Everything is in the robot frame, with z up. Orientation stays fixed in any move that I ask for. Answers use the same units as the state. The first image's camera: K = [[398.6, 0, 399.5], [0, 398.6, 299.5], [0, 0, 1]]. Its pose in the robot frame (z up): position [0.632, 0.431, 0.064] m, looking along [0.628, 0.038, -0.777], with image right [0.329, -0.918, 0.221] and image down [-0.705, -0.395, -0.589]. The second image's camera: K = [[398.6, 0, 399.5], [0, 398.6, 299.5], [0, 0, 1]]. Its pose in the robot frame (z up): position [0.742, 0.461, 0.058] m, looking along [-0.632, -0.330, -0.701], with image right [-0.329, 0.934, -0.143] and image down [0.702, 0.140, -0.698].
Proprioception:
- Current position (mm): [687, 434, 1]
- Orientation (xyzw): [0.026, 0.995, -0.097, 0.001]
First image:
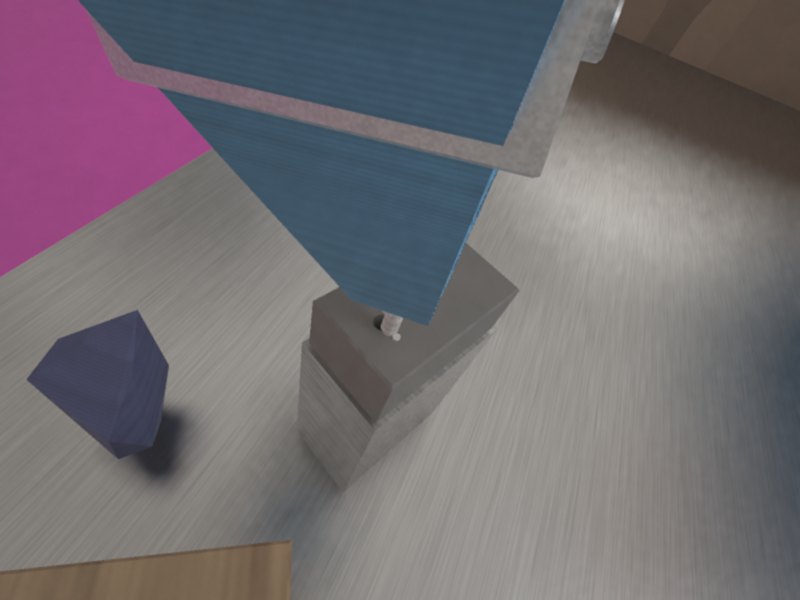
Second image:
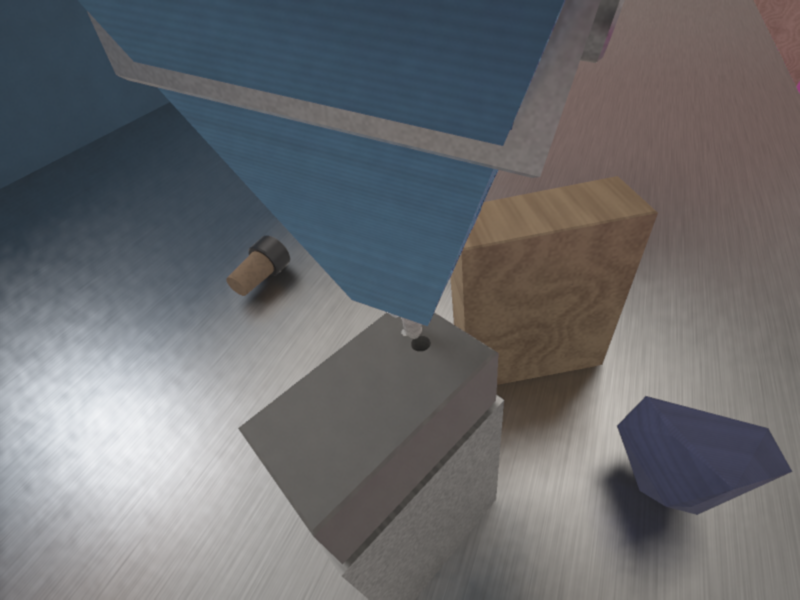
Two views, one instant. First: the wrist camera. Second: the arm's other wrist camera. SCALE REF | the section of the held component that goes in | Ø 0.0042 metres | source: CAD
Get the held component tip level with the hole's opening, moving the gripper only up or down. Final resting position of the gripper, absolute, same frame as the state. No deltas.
[687, 434, 1]
